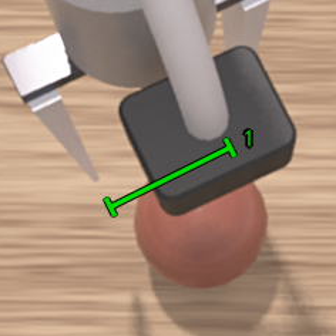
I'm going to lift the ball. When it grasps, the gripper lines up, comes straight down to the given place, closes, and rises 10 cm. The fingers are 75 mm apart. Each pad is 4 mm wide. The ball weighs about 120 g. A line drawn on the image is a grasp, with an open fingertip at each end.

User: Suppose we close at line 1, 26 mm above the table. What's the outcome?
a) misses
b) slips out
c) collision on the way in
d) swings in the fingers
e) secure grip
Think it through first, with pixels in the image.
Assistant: Open fingertips: (110, 207) and (230, 147)
Way in: clear.
The fingers overlap it by 26 mm from their tips.
They meet a corner or a slope.
That's too steep for friction to hold.
Answer: b
